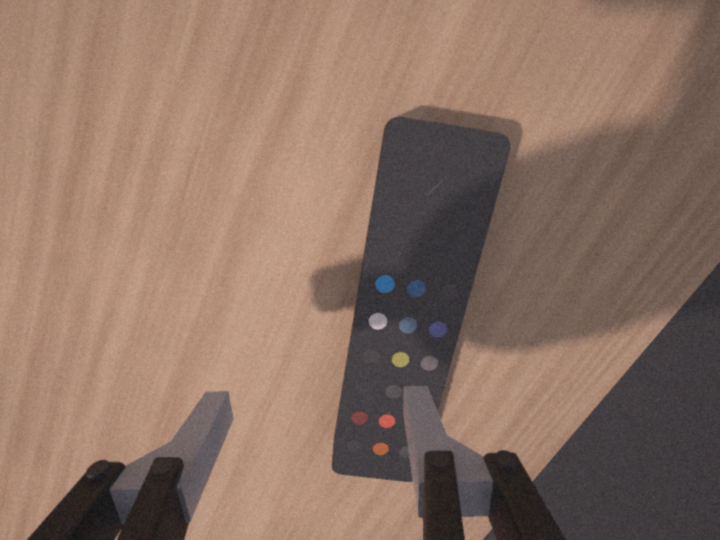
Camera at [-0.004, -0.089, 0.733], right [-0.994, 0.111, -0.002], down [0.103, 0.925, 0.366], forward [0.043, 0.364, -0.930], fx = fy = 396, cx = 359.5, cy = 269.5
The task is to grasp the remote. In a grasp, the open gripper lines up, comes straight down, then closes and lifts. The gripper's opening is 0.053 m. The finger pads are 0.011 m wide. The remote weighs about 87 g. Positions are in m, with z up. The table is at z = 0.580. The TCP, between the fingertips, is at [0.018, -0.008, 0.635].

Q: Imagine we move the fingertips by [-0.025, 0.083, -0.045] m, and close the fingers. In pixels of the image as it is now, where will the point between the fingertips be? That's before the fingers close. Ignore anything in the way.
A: [402, 472]

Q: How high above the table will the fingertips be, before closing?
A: 0.010 m

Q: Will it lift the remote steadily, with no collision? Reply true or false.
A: false

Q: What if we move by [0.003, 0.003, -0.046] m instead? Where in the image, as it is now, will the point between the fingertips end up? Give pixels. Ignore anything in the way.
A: [321, 334]

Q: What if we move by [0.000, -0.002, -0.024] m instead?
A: [322, 353]
